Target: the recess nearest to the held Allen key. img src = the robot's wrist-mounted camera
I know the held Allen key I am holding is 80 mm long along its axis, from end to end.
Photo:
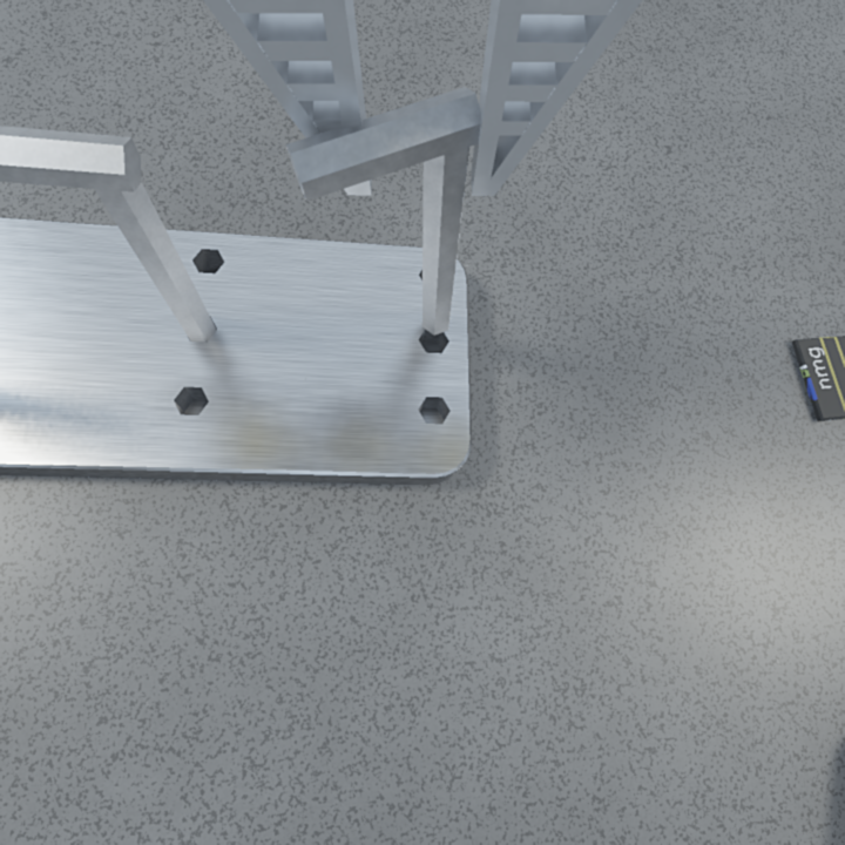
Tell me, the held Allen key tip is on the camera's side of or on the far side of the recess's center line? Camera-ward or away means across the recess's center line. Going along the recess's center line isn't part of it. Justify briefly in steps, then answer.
Leading end at [436, 322], recess at [434, 340]
Gap along the axis ≈ 2.4 mm
Pushed straight in, it lands at [435, 325]
Its miss has a component of 14.3 px away from the camera
Scale that way ≈ 3.04 px/mm
Offset = 14.3 / 3.04 = 4.7 mm
So: far side
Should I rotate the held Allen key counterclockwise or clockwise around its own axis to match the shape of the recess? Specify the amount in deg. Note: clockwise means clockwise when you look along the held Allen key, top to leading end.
clockwise, 22°
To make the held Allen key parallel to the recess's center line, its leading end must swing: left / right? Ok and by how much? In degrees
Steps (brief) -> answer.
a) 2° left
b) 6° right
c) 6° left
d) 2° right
Leading end at [436, 322]
50 mm back along its center line: [442, 218]
If it were straight, that would be at [469, 215]
The difference has a component of 24.8 px left
At about 4.75 px/mm, that's 24.8 / 4.75 = 5.2 mm
Its top leans asin(5.2 / 50) = 6° that way, so its leading end points right
So: c
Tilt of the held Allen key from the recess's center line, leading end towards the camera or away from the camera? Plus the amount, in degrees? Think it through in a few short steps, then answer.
If it were straight, the held Allen key would be seen about 28° from end-on
It's seen about 25° from end-on
Its top leans 28 - 25 = 3° towards the camera, so its leading end points away from the camera
So: away, 3°
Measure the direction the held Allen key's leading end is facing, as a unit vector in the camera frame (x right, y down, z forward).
[0.00, 0.27, 0.96]
